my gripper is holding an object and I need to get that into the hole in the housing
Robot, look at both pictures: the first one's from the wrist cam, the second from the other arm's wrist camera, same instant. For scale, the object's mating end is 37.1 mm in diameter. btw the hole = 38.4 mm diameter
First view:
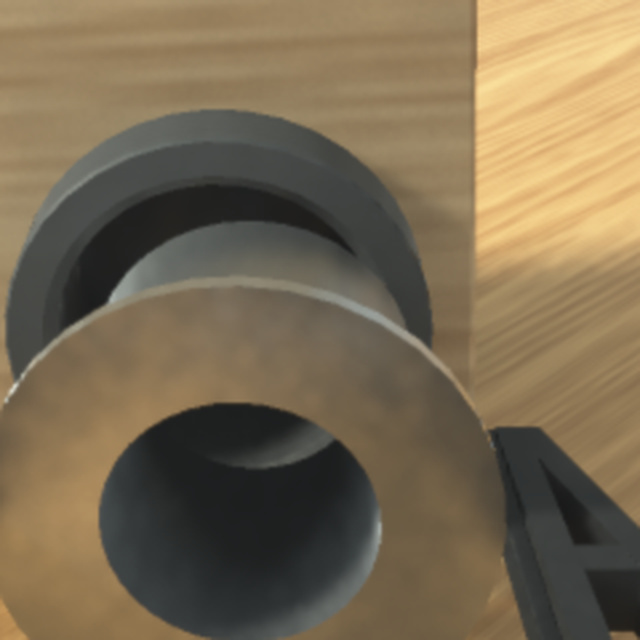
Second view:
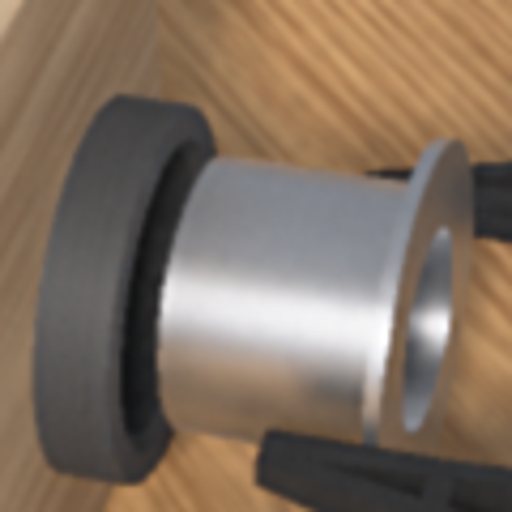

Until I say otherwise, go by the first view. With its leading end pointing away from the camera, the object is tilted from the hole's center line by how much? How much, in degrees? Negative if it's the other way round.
1
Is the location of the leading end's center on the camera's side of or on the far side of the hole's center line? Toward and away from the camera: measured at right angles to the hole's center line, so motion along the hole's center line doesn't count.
Far side
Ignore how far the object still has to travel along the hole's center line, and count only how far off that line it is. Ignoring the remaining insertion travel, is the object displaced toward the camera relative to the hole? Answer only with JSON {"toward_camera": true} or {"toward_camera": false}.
{"toward_camera": false}
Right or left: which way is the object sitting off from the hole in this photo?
right
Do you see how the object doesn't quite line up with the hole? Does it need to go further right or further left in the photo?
It needs to go further left.
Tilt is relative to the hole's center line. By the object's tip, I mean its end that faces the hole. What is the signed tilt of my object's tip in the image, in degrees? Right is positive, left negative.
2°
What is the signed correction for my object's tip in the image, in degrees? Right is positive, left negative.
-2°
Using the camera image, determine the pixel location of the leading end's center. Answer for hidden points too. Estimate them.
[252, 368]
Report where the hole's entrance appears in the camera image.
[218, 339]
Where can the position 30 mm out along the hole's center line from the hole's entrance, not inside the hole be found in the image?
[208, 491]
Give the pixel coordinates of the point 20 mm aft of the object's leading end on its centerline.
[244, 465]
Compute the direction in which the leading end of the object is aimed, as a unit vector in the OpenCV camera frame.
[0.05, -0.32, 0.95]
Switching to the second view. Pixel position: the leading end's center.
[204, 292]
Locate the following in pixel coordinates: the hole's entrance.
[167, 296]
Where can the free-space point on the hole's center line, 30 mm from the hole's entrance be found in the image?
[392, 333]
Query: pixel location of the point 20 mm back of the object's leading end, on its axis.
[350, 317]
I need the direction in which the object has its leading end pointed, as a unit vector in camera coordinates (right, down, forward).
[-0.94, -0.15, 0.30]
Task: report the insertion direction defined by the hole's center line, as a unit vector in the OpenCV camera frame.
[-0.95, -0.15, 0.26]
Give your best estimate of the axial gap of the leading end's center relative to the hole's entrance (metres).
0.0038
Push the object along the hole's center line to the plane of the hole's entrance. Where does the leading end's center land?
[177, 288]
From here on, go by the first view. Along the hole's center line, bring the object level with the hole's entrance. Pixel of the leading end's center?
[252, 352]
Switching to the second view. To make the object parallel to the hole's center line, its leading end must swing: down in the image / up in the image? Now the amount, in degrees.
0°
